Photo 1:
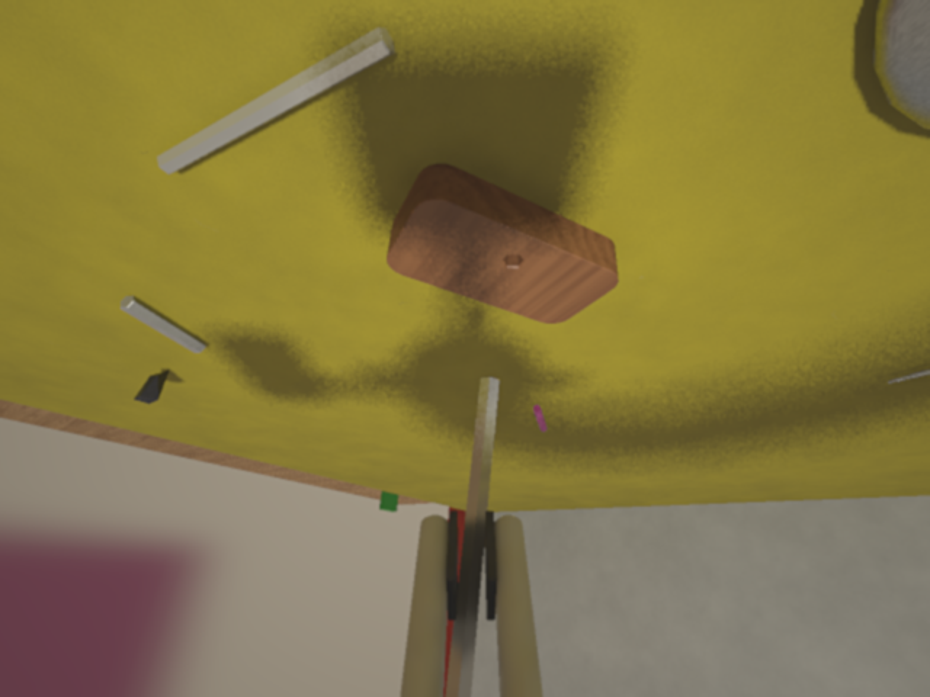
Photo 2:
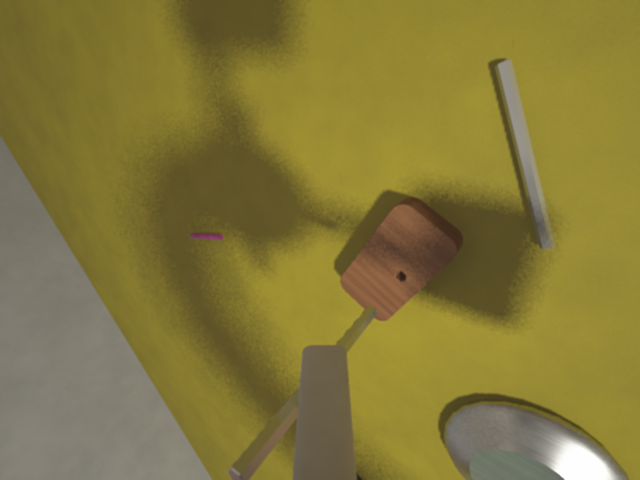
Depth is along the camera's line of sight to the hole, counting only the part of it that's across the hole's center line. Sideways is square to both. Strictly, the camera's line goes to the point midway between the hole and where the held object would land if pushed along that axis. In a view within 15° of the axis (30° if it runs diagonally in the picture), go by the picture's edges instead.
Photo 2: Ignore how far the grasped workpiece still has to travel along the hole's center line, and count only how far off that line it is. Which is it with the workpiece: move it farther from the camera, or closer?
Move it farther from the camera, 7 mm.
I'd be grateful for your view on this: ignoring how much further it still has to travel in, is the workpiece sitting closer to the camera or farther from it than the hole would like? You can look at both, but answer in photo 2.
closer
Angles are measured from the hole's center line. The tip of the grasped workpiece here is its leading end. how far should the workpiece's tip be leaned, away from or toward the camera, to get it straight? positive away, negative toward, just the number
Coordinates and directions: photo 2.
-4°
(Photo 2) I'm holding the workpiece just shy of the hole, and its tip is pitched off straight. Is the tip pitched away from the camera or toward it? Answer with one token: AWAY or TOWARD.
AWAY
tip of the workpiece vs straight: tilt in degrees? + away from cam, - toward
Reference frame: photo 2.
+4°
